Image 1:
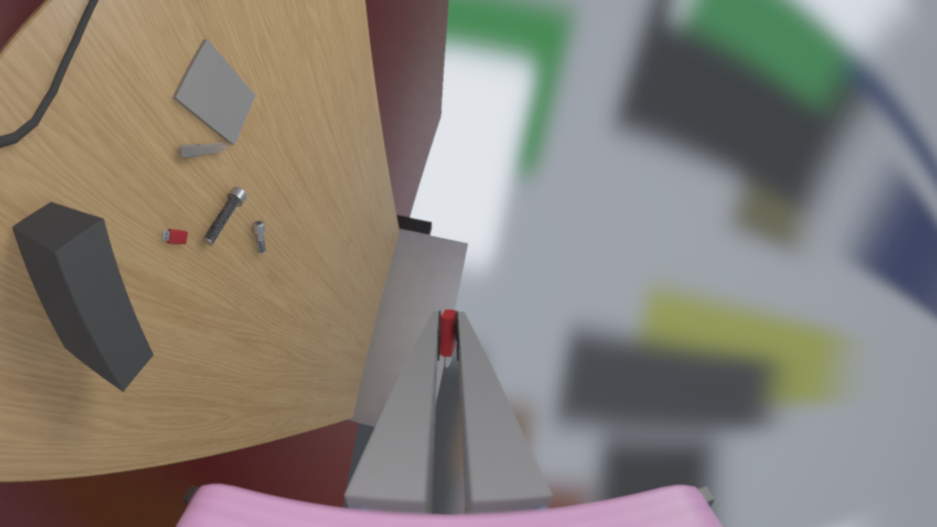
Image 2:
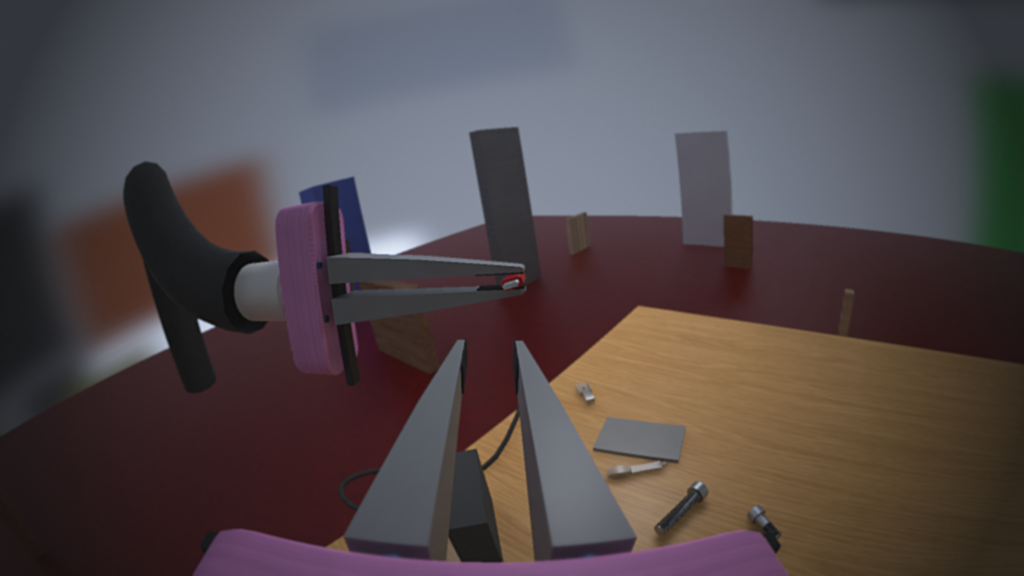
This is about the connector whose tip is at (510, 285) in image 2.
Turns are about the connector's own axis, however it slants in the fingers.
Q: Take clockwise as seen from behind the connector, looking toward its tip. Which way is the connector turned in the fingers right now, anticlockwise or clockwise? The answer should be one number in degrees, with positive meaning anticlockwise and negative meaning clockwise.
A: -14

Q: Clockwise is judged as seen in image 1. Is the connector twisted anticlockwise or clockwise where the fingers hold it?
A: clockwise

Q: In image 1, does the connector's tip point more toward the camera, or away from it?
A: away
